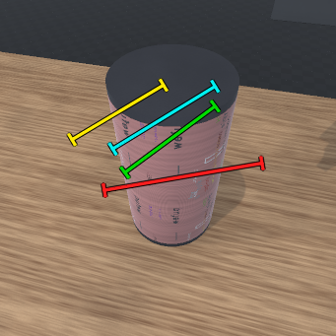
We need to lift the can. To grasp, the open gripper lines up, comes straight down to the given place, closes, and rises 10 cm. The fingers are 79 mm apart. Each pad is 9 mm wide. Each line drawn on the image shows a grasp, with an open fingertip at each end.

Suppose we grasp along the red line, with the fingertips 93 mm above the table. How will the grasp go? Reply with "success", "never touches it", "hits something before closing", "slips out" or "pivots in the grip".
never touches it
